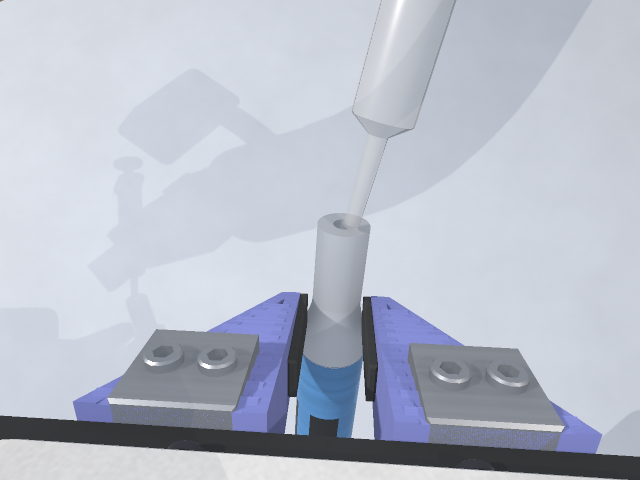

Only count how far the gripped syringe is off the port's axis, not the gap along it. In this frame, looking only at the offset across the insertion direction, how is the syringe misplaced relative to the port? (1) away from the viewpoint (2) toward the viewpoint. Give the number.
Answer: 2

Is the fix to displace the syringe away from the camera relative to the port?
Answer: Yes

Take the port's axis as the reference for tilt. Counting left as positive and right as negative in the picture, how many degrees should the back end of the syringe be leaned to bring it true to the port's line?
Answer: 10°

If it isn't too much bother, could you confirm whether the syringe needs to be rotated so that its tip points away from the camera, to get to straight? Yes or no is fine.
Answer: Yes

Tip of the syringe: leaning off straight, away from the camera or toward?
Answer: Toward
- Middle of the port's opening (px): (344, 224)
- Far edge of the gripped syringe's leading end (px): (351, 221)
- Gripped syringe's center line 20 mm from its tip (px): (380, 126)
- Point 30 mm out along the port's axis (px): (359, 74)
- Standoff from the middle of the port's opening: 1.8 mm
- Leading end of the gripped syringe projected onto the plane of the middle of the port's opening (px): (350, 231)
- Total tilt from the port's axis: 11°
